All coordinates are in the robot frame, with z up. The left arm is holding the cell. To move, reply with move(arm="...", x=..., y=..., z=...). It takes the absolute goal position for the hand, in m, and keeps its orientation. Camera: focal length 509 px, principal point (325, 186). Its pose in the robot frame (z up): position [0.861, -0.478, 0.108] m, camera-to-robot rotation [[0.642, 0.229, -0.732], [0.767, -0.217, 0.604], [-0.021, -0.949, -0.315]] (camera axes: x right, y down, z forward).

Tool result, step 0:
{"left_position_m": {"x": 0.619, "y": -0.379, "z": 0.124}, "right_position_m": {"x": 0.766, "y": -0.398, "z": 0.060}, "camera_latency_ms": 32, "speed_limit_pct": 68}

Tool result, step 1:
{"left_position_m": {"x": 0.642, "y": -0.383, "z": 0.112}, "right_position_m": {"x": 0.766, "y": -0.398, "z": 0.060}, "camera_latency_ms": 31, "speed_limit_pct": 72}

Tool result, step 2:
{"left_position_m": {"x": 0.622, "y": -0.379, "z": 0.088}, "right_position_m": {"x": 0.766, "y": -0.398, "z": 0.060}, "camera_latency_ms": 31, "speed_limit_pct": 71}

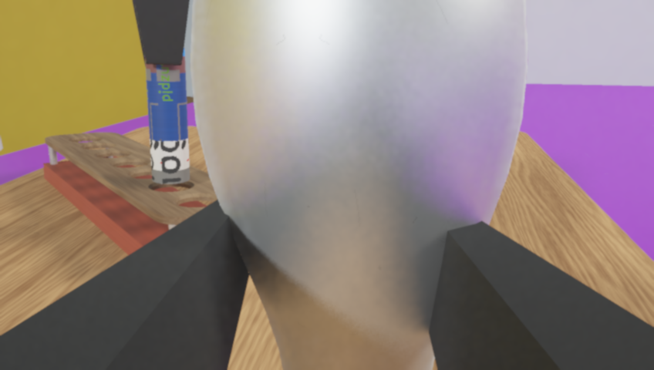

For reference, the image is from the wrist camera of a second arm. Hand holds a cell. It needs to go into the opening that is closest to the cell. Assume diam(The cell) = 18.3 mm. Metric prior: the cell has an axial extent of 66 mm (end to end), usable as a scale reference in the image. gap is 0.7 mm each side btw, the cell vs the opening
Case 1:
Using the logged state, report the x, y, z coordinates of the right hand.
{"x": 0.766, "y": -0.398, "z": 0.060}
